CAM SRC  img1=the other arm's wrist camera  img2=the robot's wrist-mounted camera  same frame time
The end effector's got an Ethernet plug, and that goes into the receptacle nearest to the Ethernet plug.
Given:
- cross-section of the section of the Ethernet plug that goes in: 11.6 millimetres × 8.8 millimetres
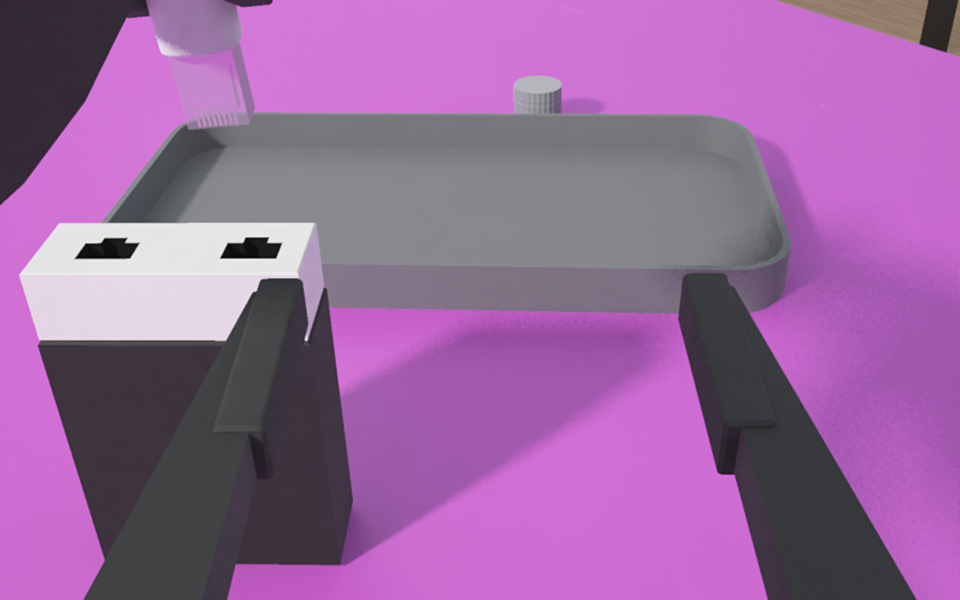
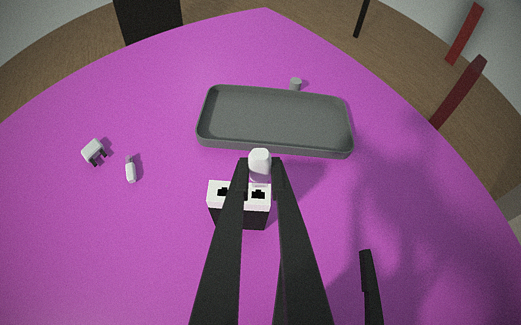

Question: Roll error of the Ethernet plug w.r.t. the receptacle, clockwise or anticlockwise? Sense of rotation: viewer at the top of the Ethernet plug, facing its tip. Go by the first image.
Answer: Anticlockwise
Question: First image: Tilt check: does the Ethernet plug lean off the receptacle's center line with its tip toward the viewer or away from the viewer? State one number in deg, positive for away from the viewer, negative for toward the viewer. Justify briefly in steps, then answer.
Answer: If it were straight, the Ethernet plug would be seen about 68° from end-on
It's seen about 66° from end-on
Its top leans 68 - 66 = 2° toward the viewer, so its tip points away from the viewer
Answer: 2
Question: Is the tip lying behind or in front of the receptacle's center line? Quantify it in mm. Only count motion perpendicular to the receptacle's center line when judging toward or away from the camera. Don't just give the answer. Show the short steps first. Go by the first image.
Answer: The first image: tip at (222, 119), receptacle at (251, 250)
The second image: tip at (260, 183), receptacle at (258, 195)
Let g be the gap along the axis, d the offset away from the first image's camera, and s the offset to the right in the first image
s ≈ -1.3 mm
In the first image it looks 25.2 mm out along the axis: 0.87 g + 0.49 d = 25.2
In the second image it looks 9.0 mm out along the axis: 0.41 g + 0.84 d + 0.34 s = 9.0
Solving: g = 31.2 mm, d = -4.0 mm
Answer: In front, 4.0 mm
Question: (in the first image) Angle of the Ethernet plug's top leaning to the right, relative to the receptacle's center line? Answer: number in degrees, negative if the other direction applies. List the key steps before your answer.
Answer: Tip at (222, 119)
20 mm back along its center line: (195, 17)
If it were straight, that would be at (204, 14)
The difference has a component of 9.3 px to the left
At about 5.77 px/mm, that's 9.3 / 5.77 = 1.6 mm
Its top leans asin(1.6 / 20) = 5° that way, so its tip points to the right
Answer: -5
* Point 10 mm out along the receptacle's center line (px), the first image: (244, 208)
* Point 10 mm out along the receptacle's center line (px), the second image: (258, 190)
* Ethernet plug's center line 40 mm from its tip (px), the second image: (259, 157)
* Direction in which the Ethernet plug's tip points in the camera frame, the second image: [0.02, 0.48, 0.88]
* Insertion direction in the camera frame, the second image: [-0.05, 0.53, 0.85]
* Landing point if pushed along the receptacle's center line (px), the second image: (257, 199)
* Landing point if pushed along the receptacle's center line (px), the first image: (246, 260)
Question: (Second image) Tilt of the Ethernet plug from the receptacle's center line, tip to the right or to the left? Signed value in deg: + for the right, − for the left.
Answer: 3
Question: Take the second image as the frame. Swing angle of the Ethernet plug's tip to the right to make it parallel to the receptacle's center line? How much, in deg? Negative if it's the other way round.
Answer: -3
